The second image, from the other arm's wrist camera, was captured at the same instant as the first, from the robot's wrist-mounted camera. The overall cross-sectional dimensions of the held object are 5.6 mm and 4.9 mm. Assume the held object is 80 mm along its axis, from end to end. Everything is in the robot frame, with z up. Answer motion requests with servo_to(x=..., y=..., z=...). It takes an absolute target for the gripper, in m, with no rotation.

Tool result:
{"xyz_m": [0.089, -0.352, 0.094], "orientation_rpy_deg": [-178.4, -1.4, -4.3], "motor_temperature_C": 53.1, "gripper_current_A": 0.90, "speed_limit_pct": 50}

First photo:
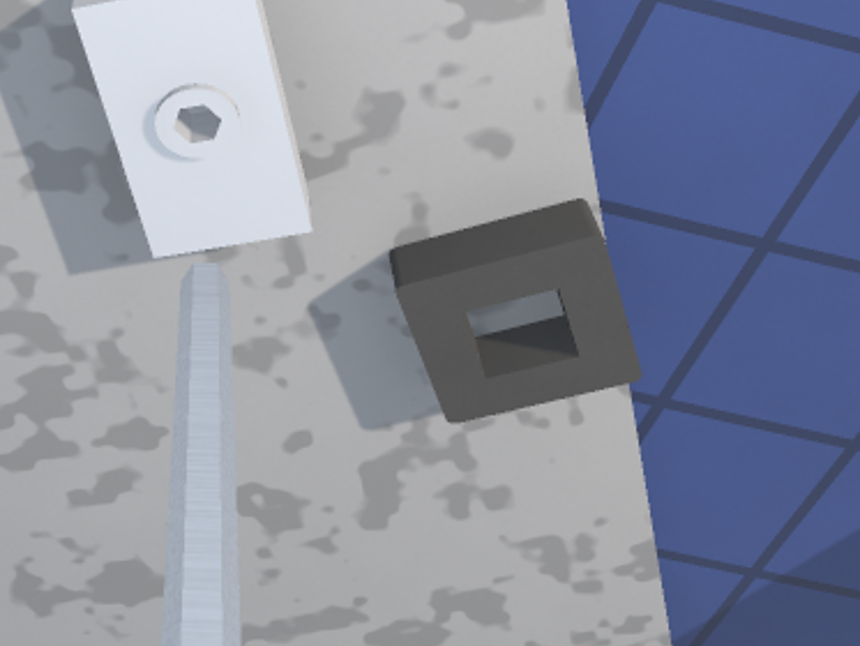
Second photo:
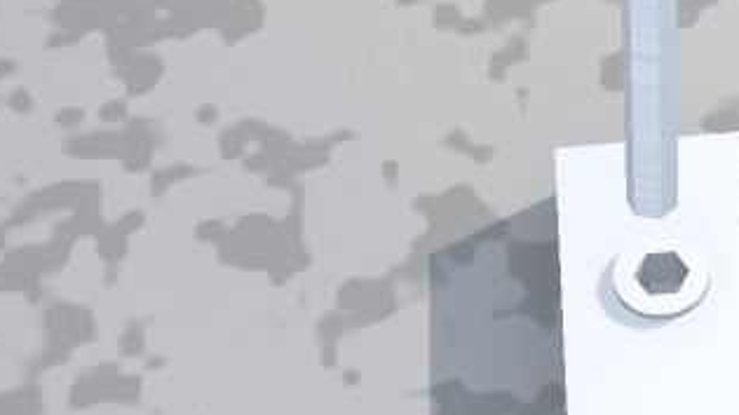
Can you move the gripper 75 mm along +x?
servo_to(x=0.164, y=-0.352, z=0.094)
